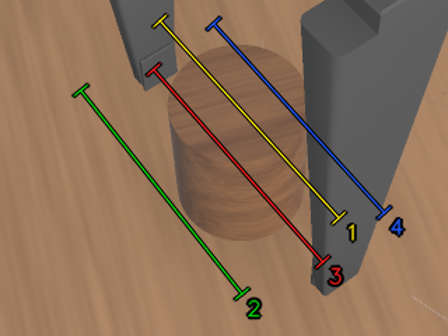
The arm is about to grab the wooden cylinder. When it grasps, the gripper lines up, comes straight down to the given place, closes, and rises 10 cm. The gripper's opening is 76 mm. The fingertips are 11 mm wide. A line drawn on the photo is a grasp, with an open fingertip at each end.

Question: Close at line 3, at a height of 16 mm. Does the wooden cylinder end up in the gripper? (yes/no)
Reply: yes
